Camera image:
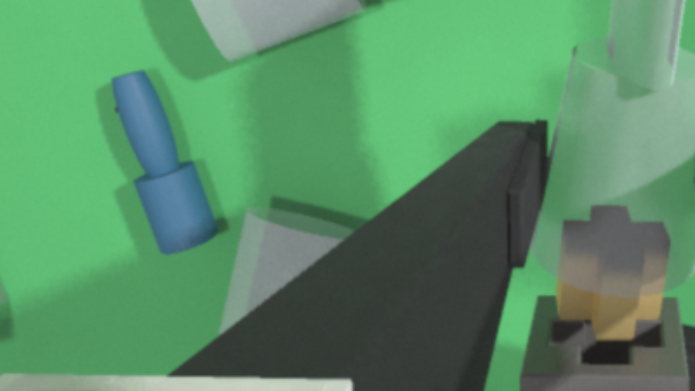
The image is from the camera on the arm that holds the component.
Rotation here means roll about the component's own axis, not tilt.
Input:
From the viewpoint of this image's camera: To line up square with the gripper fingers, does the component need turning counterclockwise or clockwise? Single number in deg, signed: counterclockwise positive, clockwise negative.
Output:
-9.7
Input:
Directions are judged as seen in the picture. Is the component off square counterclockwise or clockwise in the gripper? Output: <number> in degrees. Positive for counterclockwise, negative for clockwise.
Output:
9.7
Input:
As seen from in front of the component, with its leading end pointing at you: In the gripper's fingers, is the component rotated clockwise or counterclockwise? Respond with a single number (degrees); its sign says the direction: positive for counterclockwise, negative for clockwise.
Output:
-9.7
